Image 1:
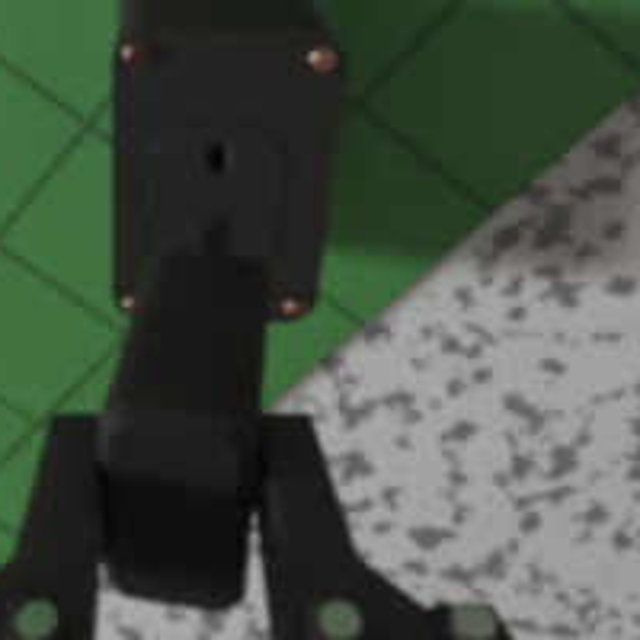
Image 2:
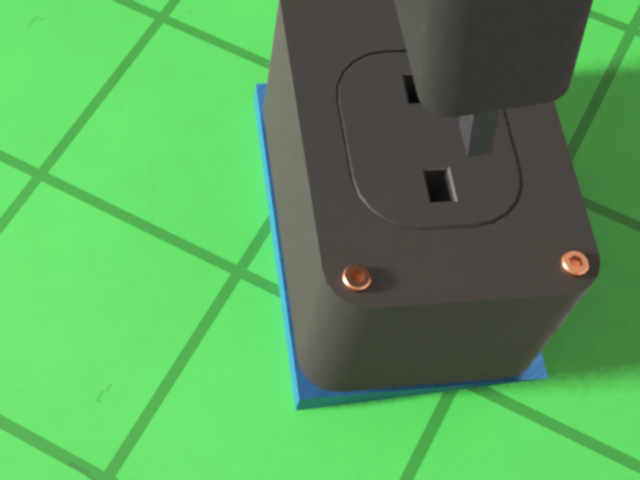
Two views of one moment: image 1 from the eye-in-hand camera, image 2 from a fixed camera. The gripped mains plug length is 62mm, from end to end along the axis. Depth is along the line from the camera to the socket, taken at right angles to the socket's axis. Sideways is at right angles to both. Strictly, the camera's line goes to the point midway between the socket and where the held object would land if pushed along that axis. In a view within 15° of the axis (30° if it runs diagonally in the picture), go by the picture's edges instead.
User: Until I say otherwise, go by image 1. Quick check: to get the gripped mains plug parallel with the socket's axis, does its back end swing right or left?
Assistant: Right

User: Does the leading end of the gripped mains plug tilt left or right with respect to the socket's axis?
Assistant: Right

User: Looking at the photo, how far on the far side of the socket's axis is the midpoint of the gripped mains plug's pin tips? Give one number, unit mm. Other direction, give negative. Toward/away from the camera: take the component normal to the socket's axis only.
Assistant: 5.1

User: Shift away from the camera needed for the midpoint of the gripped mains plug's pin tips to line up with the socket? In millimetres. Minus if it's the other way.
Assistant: -5.1

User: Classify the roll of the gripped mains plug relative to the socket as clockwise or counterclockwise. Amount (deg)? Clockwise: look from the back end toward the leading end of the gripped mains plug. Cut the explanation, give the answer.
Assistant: 1 degree counterclockwise

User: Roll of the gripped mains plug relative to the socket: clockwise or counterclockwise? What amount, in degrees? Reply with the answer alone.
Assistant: 1 degree counterclockwise

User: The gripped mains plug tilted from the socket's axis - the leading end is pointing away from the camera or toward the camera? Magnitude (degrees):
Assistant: 1 degree away

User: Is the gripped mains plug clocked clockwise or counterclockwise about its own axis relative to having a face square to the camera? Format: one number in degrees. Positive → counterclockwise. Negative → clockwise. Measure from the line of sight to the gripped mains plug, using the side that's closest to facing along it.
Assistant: 7
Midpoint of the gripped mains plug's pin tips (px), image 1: (218, 275)
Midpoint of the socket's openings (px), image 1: (215, 201)
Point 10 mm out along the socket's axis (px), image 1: (218, 224)
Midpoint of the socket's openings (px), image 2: (428, 134)
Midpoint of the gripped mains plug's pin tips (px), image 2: (460, 86)
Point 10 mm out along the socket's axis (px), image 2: (440, 102)
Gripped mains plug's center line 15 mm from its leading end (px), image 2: (467, 29)
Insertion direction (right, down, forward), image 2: [-0.13, 0.49, 0.86]
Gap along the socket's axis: 21.7 mm
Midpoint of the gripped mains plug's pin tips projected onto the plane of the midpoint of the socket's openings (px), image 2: (431, 158)
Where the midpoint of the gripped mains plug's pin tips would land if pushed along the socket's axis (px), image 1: (212, 221)

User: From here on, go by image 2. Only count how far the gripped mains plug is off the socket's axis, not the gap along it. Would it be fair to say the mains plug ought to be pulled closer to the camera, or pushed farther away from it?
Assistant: pushed

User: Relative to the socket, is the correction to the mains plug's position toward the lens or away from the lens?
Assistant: Away from the lens
